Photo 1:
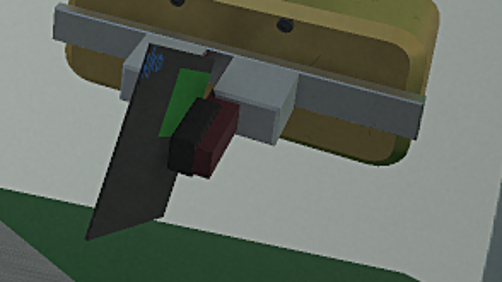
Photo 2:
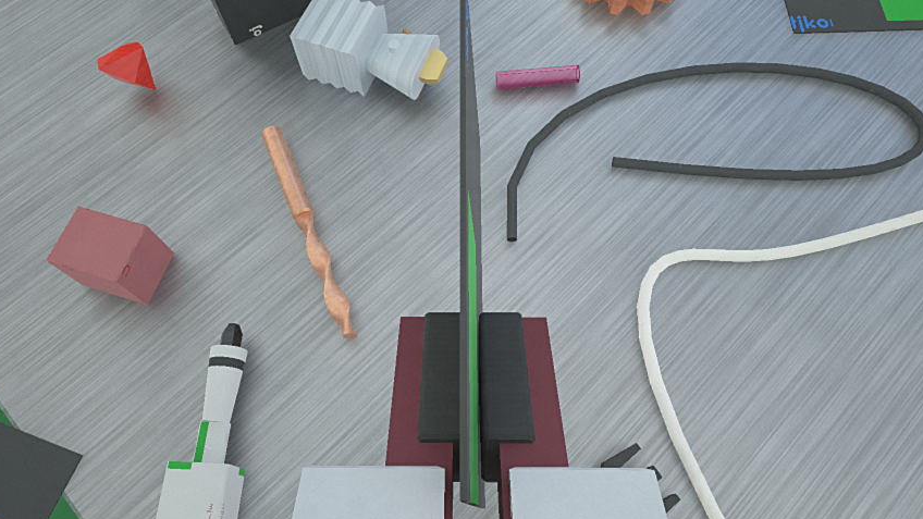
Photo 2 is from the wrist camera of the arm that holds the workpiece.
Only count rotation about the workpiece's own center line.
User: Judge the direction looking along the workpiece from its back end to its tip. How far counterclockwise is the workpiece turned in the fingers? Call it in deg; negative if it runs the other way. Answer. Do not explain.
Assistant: 4.4
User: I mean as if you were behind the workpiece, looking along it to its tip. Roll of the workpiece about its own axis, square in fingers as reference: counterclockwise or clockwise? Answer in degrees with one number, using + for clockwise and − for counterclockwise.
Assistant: -4.4
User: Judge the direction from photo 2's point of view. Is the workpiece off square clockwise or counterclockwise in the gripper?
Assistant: Counterclockwise
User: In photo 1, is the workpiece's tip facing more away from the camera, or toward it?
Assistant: Toward
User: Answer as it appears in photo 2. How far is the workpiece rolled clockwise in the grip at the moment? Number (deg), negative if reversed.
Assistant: -4.4
